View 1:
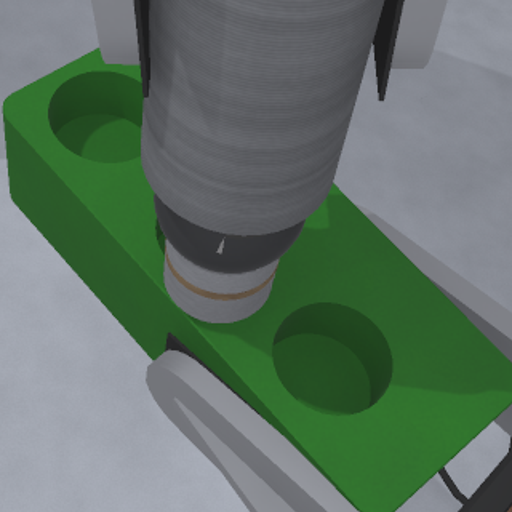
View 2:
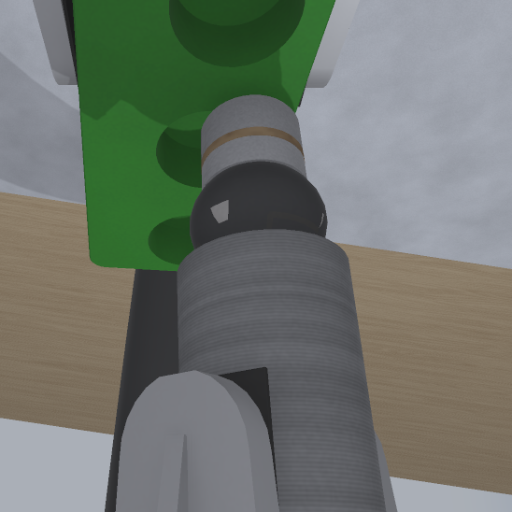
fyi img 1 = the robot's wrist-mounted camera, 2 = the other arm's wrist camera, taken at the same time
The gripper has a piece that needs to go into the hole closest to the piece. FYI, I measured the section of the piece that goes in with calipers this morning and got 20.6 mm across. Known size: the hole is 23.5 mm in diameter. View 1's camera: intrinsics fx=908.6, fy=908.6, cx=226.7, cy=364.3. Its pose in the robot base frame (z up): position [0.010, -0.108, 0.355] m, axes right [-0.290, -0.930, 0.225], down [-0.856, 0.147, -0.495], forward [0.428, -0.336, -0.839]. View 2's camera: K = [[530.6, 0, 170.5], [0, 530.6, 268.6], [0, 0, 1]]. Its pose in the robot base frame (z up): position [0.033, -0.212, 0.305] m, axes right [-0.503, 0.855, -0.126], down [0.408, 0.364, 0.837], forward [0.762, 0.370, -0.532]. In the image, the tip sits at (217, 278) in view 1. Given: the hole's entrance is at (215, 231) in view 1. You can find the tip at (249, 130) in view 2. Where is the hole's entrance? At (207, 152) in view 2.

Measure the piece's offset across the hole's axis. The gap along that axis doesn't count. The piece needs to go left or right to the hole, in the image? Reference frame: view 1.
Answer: Left

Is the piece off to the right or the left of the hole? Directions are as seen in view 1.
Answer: It's off to the right.

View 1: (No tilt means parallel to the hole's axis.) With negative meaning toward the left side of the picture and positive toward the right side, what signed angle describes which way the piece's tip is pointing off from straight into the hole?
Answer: +4°

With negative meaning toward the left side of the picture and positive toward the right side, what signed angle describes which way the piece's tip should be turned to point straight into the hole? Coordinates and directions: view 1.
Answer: -4°

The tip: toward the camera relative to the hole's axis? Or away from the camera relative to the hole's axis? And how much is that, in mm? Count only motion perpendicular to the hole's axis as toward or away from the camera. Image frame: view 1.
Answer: 11.2 mm toward

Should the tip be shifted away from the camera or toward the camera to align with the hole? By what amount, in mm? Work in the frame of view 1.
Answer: 11.2 mm away

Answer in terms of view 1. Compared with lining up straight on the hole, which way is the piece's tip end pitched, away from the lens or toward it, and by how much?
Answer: Toward the lens, 2°

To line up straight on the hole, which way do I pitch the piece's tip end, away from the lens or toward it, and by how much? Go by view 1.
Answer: Away from the lens, 2°

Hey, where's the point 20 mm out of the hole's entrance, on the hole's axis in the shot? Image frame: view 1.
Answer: (232, 170)

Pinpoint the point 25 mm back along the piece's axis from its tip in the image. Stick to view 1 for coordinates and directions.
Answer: (231, 196)

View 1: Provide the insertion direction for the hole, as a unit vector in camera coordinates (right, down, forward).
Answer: [-0.16, 0.41, 0.90]

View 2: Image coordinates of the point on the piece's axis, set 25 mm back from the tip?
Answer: (257, 229)

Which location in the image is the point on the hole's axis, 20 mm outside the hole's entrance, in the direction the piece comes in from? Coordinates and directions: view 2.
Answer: (210, 221)

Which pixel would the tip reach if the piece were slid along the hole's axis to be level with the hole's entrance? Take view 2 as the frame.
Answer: (248, 124)

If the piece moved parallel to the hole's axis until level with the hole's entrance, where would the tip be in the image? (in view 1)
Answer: (216, 283)
